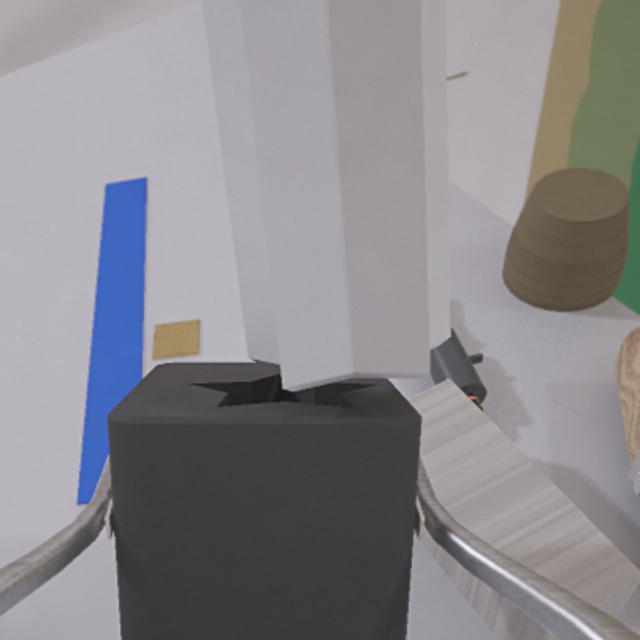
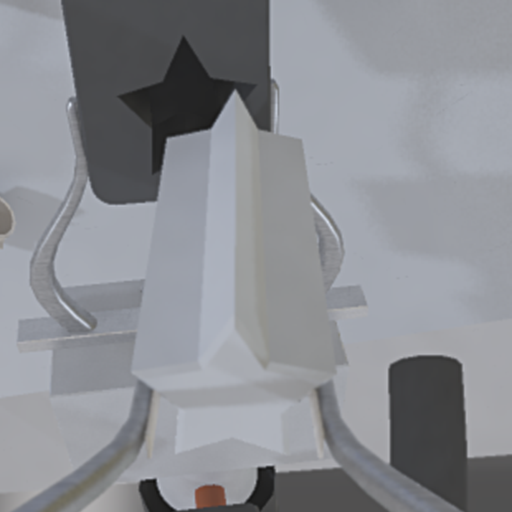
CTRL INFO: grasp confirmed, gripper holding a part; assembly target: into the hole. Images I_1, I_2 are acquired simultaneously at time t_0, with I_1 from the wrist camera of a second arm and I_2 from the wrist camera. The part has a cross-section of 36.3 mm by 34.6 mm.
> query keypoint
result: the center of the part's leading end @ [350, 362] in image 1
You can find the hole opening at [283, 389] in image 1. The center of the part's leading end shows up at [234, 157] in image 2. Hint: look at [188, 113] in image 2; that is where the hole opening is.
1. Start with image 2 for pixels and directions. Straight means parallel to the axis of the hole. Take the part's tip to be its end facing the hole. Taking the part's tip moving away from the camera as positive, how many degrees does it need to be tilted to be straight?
4°
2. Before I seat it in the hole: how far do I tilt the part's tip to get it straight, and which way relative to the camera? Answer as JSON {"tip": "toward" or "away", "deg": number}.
{"tip": "away", "deg": 4}
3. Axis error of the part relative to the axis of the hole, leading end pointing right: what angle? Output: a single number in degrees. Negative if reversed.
8
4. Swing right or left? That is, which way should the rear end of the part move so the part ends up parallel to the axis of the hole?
Right
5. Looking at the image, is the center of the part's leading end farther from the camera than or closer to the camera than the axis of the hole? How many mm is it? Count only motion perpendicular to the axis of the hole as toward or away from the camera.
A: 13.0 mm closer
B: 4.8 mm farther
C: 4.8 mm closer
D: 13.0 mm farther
D
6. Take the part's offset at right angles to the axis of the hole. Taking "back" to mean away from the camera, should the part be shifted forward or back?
forward
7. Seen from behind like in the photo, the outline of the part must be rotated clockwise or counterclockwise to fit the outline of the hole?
counterclockwise
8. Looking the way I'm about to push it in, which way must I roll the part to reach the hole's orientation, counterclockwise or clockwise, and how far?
Counterclockwise, 3°.
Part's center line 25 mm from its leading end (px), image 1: [339, 210]
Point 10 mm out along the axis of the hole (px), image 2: [191, 124]
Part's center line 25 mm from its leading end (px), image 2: [234, 202]
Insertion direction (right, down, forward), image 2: [-0.09, -0.59, 0.80]
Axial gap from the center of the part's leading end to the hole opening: 6.8 mm
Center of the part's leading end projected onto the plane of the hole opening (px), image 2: [231, 149]
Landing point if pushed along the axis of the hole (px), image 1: [348, 401]
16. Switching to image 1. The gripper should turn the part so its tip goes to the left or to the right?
So the tip goes to the left.
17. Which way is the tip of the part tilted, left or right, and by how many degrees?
Right, 6 degrees
